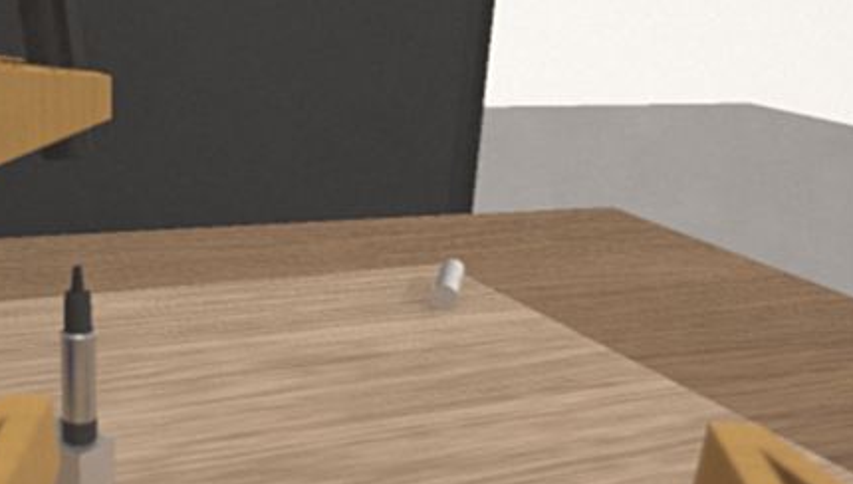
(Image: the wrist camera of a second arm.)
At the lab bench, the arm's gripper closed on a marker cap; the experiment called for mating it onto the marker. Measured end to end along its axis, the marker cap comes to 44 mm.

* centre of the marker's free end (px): (77, 266)
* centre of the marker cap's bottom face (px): (66, 156)
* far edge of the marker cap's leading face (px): (67, 152)
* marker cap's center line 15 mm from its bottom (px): (55, 82)
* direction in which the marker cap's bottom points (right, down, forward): [0.10, 0.94, 0.32]

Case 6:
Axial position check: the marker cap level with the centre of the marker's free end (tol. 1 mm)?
no
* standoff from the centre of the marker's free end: 25 mm
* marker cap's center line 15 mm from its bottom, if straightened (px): (65, 82)
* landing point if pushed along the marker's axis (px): (68, 269)

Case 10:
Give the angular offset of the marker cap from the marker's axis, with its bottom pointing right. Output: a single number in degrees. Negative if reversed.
8

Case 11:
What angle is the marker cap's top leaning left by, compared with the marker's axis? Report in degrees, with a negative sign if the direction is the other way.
8

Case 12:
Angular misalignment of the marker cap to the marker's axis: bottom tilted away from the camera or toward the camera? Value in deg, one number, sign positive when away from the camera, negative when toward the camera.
-3

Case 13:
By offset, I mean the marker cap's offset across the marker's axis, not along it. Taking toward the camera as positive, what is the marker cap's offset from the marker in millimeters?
2 mm
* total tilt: 8 deg
